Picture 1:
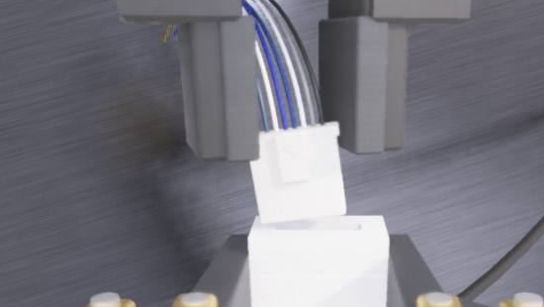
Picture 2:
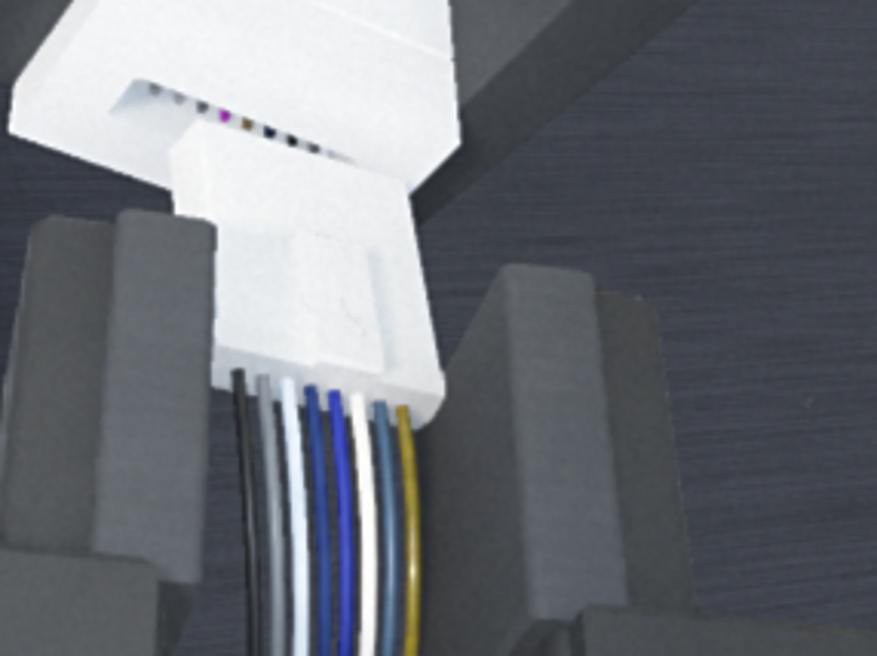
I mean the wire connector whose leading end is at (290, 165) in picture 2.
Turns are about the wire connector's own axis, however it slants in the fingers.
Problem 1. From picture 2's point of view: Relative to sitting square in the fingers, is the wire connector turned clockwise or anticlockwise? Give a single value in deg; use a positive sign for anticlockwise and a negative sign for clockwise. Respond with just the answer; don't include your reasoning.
-21
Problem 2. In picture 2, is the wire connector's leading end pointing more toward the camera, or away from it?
Away
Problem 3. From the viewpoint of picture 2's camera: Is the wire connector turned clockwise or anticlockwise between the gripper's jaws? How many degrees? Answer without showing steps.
Clockwise, 21°
